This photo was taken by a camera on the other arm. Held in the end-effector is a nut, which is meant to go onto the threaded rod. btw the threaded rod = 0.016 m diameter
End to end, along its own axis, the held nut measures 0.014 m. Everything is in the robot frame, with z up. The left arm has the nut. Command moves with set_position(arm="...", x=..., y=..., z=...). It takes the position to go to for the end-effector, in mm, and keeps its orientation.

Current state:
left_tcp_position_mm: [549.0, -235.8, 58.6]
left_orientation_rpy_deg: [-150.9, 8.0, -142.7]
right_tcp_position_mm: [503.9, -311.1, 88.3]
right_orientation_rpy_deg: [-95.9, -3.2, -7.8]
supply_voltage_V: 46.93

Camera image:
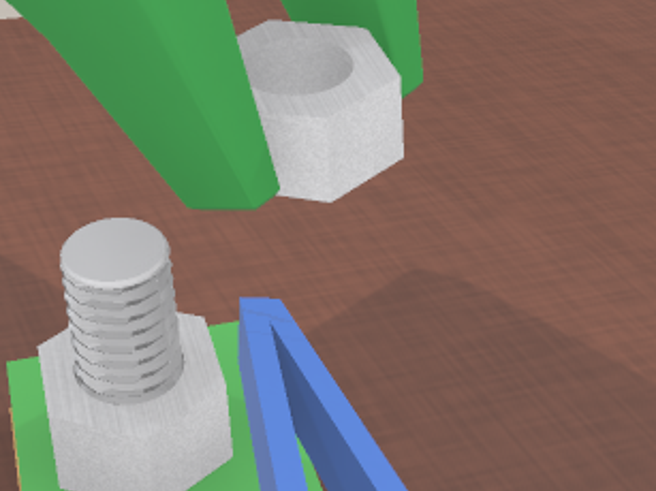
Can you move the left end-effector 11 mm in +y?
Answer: set_position(arm="left", x=549.0, y=-224.8, z=58.6)
